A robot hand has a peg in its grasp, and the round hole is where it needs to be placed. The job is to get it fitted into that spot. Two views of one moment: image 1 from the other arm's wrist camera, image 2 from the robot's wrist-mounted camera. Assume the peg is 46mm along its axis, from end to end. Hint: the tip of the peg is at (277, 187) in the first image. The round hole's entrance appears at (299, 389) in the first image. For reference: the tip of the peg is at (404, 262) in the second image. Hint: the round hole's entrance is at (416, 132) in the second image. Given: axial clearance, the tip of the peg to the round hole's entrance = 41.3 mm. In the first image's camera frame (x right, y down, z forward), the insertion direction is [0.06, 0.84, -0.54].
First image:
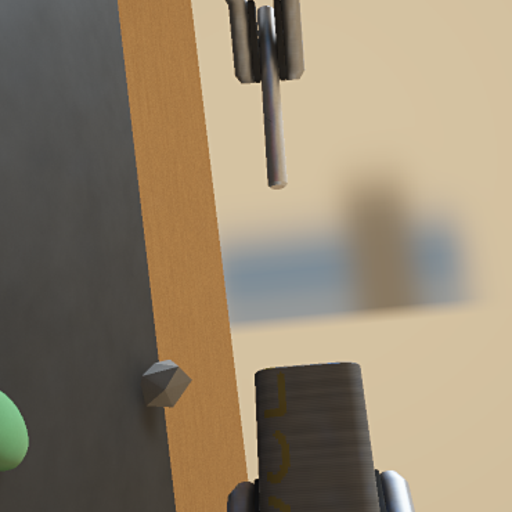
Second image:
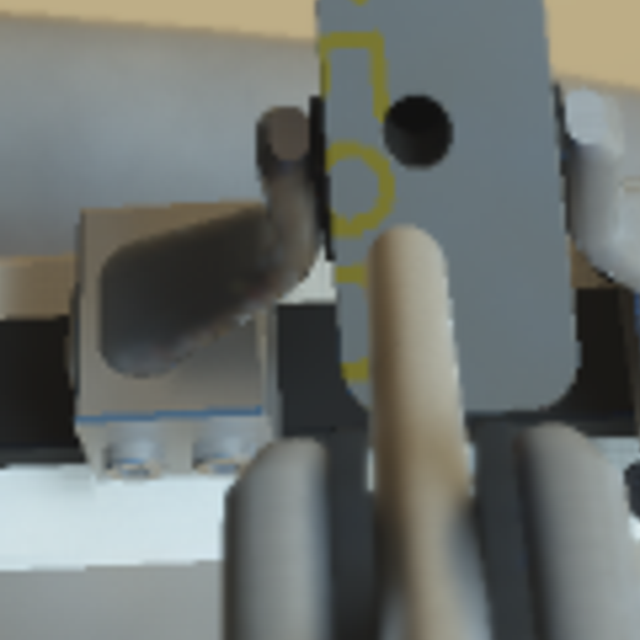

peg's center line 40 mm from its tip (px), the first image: (266, 30)
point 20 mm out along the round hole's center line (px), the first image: (291, 282)
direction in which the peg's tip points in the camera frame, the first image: [0.07, 0.93, -0.37]
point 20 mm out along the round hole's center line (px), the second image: (420, 175)
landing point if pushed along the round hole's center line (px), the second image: (400, 151)
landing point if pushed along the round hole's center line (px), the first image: (292, 388)
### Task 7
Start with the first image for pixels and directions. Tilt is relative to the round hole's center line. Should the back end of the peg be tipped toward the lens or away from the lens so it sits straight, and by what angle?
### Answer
Away from the lens, 11°
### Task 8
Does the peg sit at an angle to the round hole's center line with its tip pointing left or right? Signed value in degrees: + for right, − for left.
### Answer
0
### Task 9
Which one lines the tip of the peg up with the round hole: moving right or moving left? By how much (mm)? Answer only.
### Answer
right, 1 mm
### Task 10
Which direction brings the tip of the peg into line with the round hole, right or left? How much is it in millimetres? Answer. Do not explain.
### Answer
right, 1 mm
